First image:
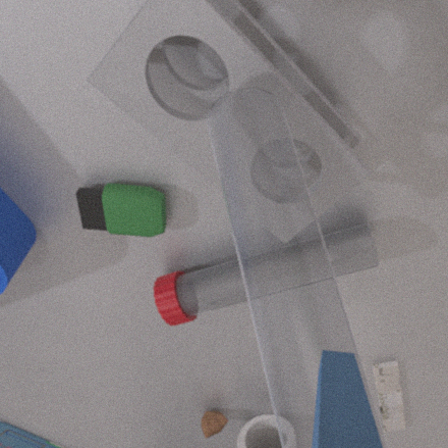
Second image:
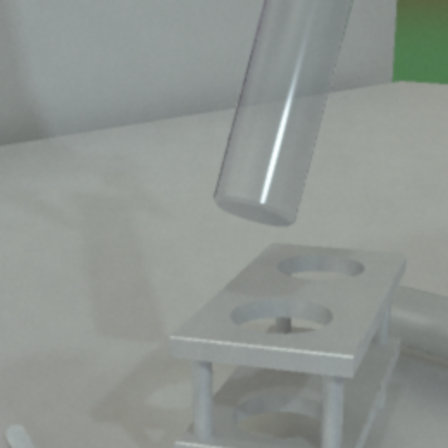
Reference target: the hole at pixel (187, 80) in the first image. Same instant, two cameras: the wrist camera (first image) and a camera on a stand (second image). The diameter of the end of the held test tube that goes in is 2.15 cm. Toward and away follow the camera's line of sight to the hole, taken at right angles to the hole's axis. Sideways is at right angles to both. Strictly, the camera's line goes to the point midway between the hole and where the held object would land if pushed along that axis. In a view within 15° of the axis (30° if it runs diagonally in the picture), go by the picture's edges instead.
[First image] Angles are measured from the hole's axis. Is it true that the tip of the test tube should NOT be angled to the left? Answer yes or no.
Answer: yes
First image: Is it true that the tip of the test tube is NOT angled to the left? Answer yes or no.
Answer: no
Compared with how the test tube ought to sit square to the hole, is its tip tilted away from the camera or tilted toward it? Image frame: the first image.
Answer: Toward it
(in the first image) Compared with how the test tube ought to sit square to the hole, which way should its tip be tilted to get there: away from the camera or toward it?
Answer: Away from the camera
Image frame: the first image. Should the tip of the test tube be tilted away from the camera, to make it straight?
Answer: Yes
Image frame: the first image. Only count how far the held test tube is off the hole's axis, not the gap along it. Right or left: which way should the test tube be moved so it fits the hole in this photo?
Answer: left
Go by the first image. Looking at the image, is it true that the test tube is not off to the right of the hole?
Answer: No
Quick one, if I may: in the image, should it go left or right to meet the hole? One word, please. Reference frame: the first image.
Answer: left
